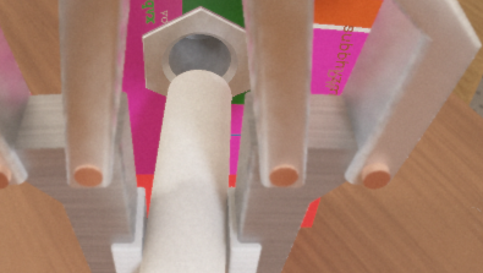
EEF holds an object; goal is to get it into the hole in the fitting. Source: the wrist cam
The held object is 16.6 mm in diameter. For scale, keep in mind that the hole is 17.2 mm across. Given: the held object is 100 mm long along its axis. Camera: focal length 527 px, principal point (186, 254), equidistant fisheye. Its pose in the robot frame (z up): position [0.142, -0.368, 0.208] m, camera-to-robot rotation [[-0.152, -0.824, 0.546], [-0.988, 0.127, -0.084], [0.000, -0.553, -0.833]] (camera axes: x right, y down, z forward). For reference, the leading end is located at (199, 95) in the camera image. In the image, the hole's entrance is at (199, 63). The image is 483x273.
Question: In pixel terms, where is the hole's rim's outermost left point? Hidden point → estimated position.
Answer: (168, 64)
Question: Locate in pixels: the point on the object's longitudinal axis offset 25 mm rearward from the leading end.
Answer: (192, 164)
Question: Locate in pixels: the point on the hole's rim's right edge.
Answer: (231, 63)
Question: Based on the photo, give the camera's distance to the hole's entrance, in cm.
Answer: 14.6 cm
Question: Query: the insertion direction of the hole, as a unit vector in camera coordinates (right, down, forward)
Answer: [0.00, -0.83, 0.55]
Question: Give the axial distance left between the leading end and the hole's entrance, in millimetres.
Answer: 10.9
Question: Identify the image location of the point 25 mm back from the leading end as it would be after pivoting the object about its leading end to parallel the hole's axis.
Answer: (201, 164)
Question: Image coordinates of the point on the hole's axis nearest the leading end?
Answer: (200, 88)
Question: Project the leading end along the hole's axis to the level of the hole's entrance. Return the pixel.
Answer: (198, 70)
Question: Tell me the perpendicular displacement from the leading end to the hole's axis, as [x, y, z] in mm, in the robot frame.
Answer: [0.0, -0.2, 2.3]
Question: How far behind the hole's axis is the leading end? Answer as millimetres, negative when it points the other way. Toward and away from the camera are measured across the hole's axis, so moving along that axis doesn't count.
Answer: 2.3
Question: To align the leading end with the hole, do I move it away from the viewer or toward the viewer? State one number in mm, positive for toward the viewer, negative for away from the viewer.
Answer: 2.3
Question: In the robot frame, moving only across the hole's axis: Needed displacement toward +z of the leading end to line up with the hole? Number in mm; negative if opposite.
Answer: 2.3
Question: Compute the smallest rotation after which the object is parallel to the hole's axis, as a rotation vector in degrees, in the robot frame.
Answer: [0, 0, 4]
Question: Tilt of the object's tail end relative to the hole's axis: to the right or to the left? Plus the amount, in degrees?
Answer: 4.5° left
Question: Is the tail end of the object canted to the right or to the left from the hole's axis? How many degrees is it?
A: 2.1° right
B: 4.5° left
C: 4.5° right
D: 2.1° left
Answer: B
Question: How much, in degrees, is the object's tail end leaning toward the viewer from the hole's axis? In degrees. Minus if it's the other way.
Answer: 0.0
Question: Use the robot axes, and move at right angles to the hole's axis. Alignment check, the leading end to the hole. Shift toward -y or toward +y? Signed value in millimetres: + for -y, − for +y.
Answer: 0.2
